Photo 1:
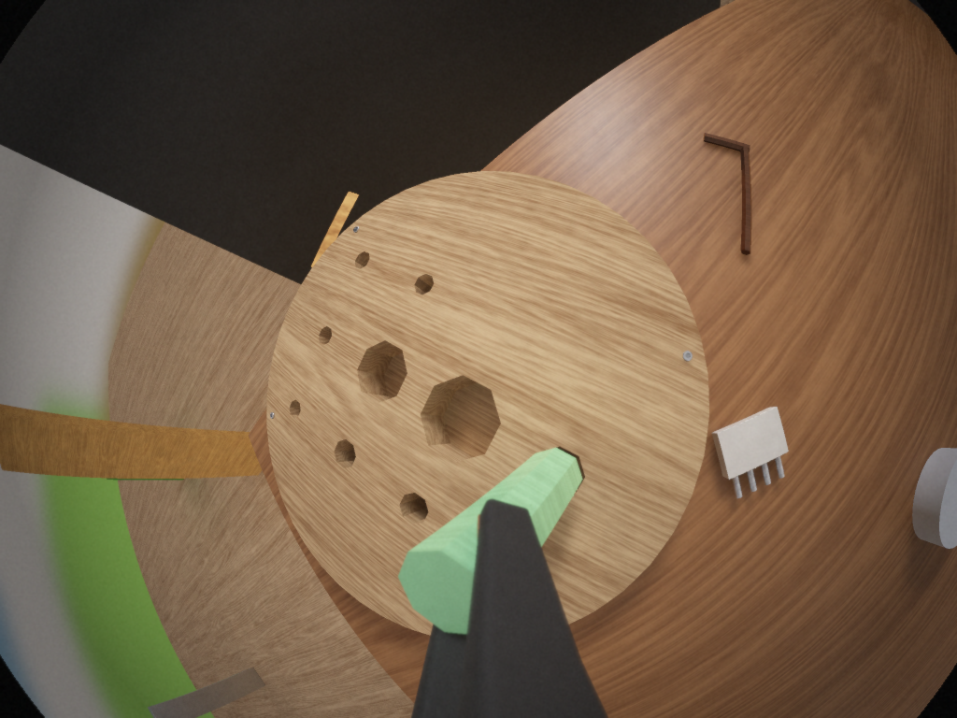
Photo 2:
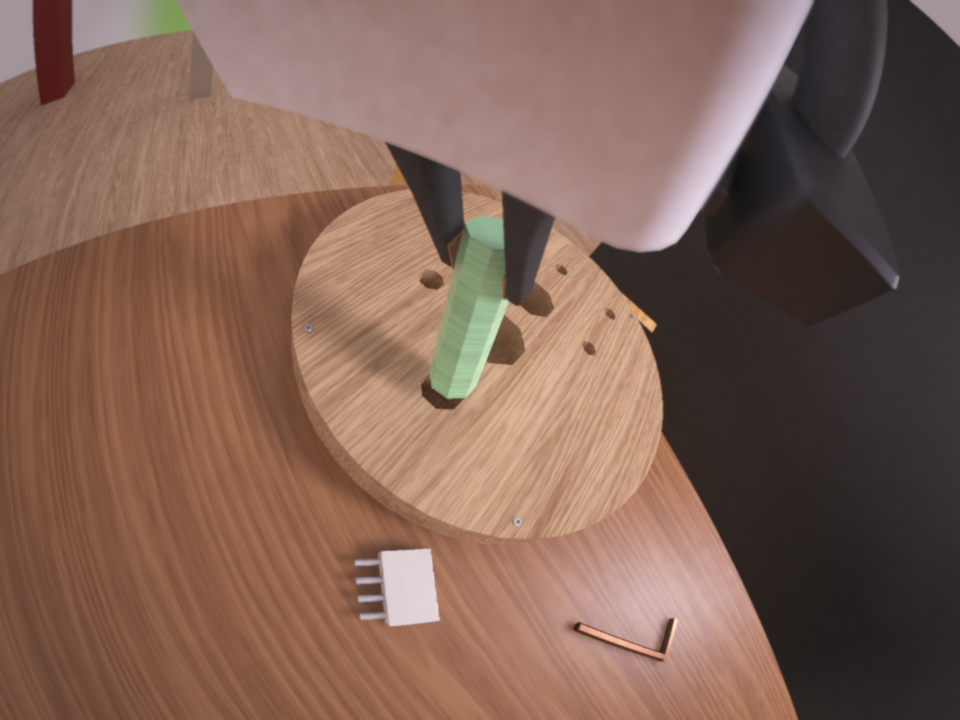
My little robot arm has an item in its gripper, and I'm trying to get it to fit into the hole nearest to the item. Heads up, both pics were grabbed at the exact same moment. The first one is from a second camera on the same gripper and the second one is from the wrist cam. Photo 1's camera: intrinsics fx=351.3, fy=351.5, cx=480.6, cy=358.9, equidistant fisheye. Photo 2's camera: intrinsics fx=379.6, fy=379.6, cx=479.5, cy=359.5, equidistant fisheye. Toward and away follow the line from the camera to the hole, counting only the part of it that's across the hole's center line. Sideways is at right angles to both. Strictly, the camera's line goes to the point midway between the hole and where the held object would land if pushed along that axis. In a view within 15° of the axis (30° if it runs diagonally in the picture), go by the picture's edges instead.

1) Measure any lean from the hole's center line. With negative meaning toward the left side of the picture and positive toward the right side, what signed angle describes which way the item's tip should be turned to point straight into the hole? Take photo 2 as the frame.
-13°
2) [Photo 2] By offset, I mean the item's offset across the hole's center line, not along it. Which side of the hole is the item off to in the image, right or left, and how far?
Right, 1.2 mm
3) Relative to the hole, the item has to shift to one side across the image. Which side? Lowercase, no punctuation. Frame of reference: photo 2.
left
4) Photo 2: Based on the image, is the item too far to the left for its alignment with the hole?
No
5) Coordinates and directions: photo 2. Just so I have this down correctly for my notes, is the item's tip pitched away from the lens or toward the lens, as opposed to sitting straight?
Toward
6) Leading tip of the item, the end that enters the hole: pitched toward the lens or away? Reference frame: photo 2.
Toward the lens
